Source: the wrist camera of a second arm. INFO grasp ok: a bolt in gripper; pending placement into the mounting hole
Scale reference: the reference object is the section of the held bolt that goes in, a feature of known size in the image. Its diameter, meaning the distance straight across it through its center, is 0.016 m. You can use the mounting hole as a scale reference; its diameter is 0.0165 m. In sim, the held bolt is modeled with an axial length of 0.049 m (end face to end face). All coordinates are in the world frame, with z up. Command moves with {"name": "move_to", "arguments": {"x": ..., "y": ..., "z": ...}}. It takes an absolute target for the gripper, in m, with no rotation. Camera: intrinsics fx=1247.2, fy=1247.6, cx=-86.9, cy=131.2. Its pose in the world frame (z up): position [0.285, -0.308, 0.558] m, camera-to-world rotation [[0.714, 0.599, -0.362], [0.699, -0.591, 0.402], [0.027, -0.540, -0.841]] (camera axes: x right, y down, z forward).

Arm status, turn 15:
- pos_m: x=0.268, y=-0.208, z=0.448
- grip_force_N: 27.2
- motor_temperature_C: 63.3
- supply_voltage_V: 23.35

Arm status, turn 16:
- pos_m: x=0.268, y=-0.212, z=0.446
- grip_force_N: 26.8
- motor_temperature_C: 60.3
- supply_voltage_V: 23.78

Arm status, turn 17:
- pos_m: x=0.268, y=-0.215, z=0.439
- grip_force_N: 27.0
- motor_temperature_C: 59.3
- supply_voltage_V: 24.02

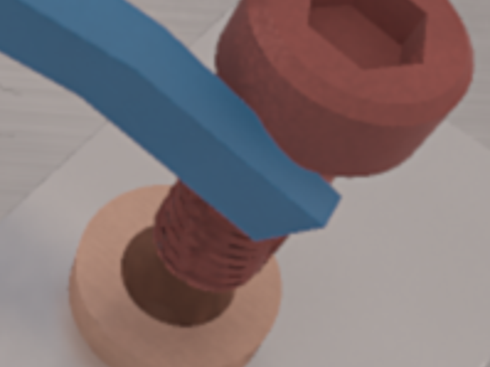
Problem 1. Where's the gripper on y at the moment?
-0.215
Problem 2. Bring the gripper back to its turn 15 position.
{"name": "move_to", "arguments": {"x": 0.268, "y": -0.208, "z": 0.448}}
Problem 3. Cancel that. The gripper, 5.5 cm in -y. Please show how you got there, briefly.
Now at x=0.268, y=-0.215, z=0.439
Move by x=0.000, y=-0.055, z=0.000
x: 0.268 + 0.000 = 0.268
y: -0.215 - 0.055 = -0.270
z: 0.439 + 0.000 = 0.439
Final answer: {"name": "move_to", "arguments": {"x": 0.268, "y": -0.270, "z": 0.439}}
